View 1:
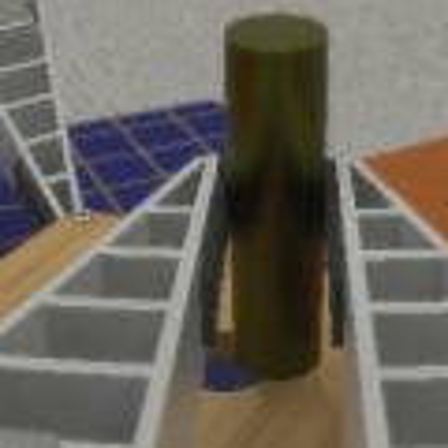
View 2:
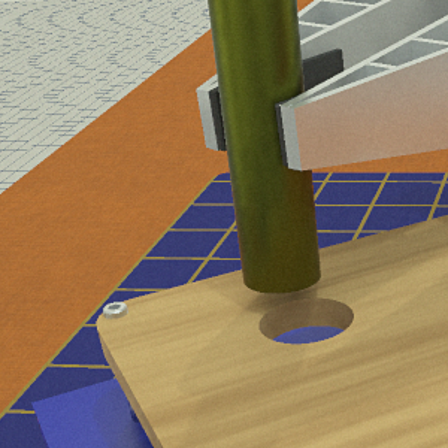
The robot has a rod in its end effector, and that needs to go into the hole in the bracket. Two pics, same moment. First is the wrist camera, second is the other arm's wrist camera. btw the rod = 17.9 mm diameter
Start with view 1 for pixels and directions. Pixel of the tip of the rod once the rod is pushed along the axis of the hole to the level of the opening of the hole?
[278, 374]
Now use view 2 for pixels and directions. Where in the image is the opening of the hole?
[306, 320]
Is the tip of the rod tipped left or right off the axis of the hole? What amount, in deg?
Left, 2°
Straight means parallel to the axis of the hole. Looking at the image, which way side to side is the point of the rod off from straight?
Left
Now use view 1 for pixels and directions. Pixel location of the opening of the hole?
[225, 359]
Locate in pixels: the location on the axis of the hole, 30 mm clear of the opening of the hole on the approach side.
[220, 239]
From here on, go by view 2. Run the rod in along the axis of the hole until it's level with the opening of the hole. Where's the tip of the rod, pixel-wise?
[285, 300]
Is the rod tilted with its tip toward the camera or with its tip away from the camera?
It's tilted 2° with its tip toward the camera.
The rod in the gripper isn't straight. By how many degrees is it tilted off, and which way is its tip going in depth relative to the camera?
2°, tip toward the camera
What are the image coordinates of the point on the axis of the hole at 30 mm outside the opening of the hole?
[288, 196]
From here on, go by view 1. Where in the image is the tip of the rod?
[278, 352]
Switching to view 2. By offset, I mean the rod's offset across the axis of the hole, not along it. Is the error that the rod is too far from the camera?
Yes
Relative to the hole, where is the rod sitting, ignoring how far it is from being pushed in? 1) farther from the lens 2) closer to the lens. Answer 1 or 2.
1
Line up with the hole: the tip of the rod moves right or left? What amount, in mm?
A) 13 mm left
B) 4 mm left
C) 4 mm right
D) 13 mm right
C
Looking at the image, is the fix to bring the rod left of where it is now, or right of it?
The fix is to bring it right.
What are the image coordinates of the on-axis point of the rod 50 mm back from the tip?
[258, 58]
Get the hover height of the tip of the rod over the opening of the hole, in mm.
6 mm
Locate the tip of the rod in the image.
[282, 277]
